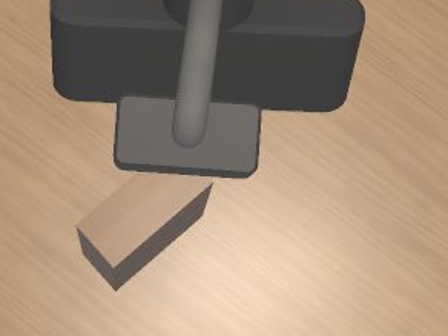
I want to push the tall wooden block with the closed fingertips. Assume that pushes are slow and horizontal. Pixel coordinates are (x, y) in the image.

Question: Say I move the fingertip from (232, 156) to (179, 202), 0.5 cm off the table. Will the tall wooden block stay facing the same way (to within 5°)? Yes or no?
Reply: Yes
